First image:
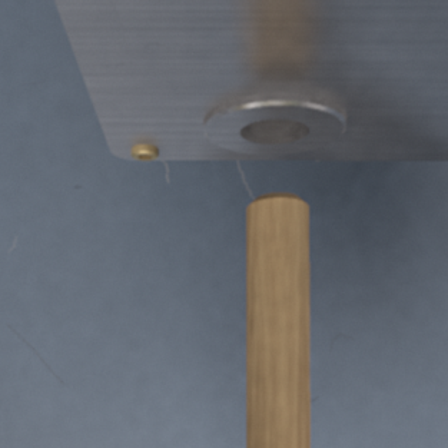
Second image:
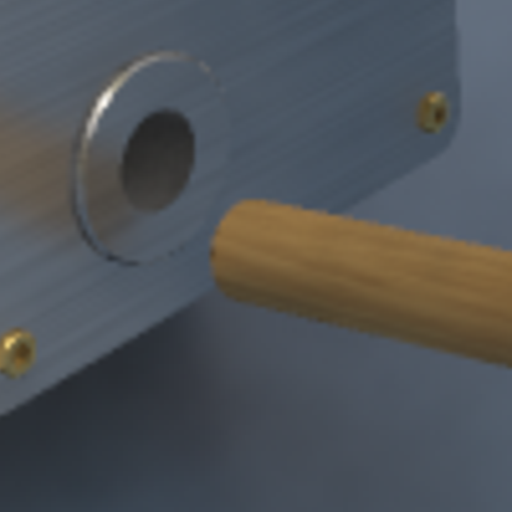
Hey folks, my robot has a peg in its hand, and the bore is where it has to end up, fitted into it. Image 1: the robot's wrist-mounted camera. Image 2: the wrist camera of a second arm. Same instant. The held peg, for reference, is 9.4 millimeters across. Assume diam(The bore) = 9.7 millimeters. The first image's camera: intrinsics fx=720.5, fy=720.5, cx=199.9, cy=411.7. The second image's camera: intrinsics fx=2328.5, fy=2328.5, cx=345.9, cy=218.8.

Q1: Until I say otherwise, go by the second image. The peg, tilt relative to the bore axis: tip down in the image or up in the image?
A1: Down
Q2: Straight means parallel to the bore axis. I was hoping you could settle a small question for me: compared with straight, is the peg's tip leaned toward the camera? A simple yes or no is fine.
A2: No
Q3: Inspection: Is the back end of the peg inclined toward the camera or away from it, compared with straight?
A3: The back end is inclined 3° toward the camera.
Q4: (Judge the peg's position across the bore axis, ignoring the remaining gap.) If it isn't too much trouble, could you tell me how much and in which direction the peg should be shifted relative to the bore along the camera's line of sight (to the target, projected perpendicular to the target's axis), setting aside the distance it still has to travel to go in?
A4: 5 mm toward the camera
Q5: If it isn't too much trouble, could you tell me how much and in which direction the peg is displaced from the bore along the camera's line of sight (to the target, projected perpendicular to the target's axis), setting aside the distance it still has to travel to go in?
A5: 5 mm away from the camera
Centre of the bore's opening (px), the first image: (274, 132)
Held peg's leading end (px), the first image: (277, 200)
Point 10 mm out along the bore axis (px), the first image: (274, 204)
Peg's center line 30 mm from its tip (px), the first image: (278, 399)
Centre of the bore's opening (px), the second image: (158, 160)
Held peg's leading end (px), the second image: (236, 248)
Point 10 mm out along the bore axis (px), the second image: (240, 186)
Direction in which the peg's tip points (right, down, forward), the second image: [-0.76, -0.16, 0.63]
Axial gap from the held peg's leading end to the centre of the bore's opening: 0.008 m
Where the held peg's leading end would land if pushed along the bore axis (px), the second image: (176, 228)
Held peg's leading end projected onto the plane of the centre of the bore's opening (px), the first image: (277, 150)
